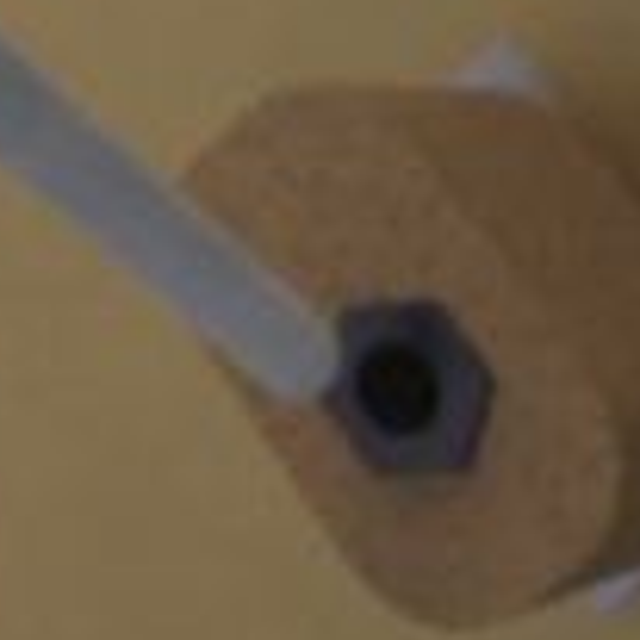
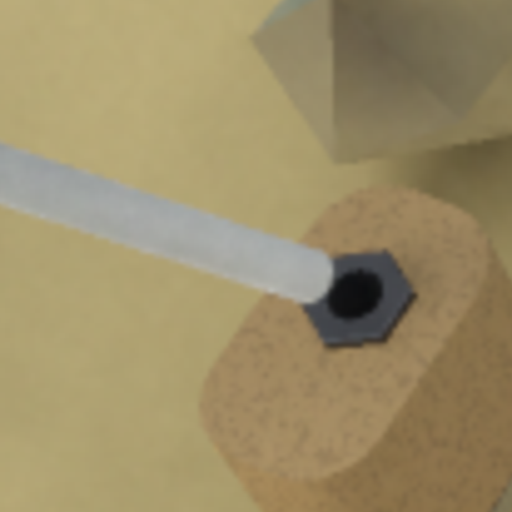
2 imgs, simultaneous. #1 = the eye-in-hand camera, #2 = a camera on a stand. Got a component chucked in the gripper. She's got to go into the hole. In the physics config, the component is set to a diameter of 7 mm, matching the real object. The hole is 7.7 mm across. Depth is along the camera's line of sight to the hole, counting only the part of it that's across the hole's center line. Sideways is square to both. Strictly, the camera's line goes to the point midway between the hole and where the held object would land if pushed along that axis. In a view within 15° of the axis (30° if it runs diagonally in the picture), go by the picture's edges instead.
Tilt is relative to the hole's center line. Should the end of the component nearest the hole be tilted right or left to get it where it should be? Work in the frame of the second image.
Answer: left
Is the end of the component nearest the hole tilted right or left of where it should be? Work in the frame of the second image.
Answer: right
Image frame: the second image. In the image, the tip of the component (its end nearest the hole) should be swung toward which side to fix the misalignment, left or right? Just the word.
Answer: left
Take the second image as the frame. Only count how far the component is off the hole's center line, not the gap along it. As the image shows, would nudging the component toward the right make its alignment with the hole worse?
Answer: No
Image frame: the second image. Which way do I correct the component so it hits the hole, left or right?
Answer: right
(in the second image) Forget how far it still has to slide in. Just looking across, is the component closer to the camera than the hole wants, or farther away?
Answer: closer
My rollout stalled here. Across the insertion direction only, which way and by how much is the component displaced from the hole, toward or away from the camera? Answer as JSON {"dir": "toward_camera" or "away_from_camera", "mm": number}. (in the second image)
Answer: {"dir": "toward_camera", "mm": 2.0}
